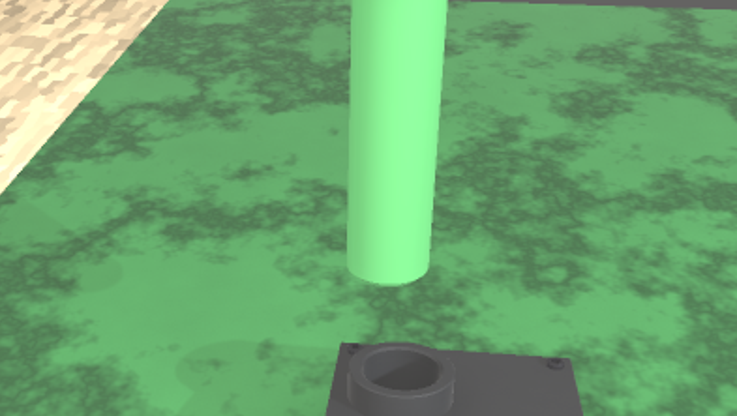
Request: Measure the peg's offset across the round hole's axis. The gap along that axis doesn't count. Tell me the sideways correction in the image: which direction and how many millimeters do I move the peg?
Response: Right, 6 mm
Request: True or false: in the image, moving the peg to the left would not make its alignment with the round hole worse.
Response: False
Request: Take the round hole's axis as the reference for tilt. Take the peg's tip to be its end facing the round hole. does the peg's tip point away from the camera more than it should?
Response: yes
